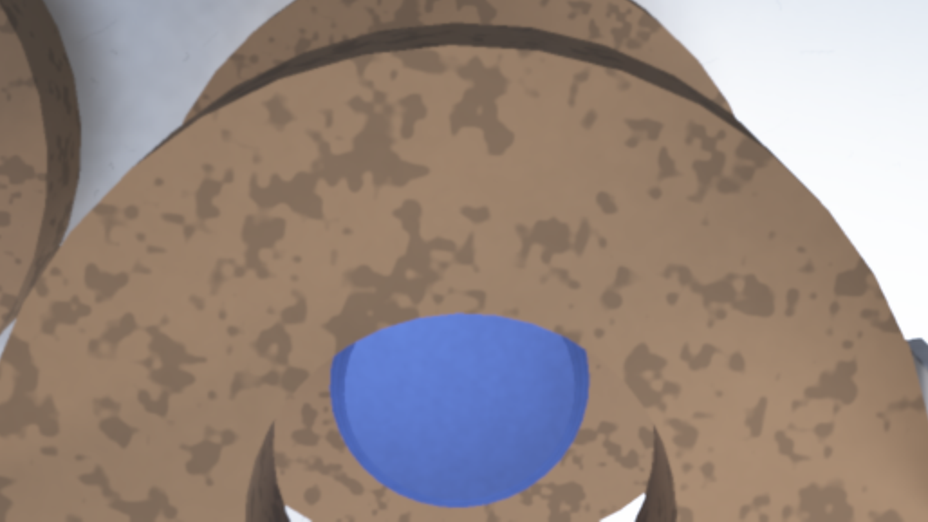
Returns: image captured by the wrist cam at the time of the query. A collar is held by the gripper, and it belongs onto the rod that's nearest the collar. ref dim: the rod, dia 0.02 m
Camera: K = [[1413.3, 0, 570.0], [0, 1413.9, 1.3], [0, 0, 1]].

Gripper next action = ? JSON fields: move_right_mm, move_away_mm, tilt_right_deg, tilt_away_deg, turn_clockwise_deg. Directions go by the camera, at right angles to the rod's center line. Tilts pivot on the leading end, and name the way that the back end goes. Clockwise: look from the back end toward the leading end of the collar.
{"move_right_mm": -0.5, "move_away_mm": -2.0, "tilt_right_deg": 0, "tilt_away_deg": 0, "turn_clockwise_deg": 0}
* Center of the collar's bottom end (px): (465, 443)
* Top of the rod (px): (460, 389)
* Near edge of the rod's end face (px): (462, 278)
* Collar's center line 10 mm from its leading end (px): (463, 506)
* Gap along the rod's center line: 5 mm
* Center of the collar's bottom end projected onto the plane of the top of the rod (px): (465, 415)
